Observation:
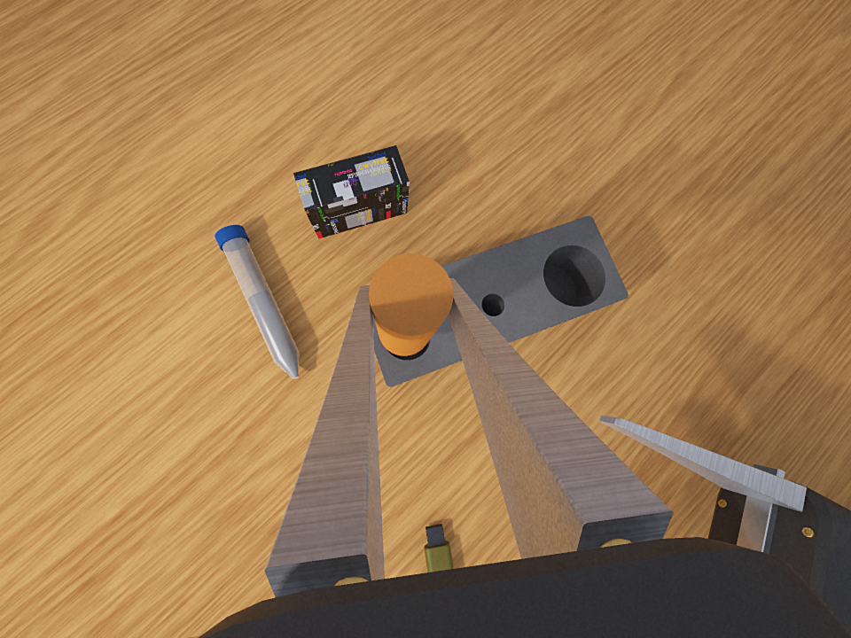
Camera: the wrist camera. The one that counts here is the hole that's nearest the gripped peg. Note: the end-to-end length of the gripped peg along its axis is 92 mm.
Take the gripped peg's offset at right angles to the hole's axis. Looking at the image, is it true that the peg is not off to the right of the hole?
Yes
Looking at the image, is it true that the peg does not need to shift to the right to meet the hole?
No
